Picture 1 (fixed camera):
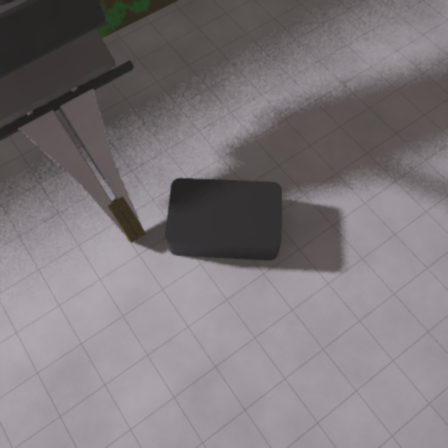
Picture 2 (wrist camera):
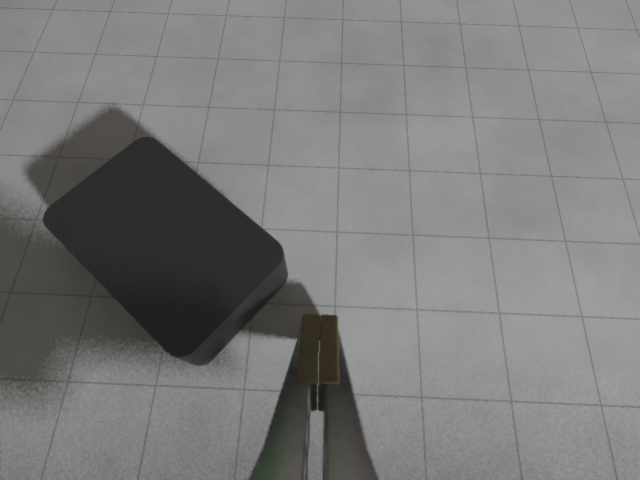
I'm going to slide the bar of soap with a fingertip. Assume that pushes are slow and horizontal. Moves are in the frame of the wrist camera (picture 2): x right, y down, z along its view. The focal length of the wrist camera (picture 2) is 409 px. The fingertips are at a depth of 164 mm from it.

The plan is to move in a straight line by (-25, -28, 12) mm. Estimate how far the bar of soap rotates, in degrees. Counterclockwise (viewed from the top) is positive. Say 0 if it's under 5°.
13

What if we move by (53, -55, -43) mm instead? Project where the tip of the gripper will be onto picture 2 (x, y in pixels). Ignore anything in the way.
(499, 172)

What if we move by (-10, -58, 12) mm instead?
(296, 186)
